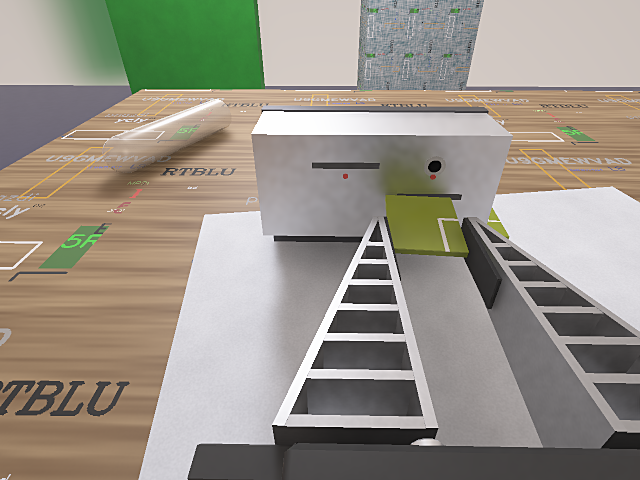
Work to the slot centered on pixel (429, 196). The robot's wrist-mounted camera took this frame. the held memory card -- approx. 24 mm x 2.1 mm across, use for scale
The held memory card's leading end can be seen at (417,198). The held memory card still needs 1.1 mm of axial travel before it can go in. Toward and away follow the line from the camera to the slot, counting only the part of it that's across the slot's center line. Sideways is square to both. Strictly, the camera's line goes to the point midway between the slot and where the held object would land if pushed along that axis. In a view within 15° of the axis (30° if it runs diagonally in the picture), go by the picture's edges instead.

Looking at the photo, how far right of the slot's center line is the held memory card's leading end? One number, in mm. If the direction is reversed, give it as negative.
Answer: -4.1
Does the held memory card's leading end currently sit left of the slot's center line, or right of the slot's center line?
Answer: left
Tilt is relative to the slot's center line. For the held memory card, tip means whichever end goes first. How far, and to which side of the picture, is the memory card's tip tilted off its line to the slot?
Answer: 5° to the right
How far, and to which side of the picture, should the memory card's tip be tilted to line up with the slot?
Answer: 5° to the left
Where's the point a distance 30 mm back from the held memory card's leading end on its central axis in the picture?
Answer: (427,248)
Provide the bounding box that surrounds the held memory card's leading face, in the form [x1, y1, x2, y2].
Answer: [385, 194, 450, 202]
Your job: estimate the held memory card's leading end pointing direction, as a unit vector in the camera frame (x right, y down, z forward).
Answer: [0.09, -0.61, 0.78]
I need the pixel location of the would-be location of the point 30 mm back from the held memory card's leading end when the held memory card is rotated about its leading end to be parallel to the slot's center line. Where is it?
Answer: (435,245)
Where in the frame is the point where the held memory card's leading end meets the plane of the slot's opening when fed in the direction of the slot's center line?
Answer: (417,197)
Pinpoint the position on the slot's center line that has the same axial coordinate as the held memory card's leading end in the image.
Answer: (429,198)
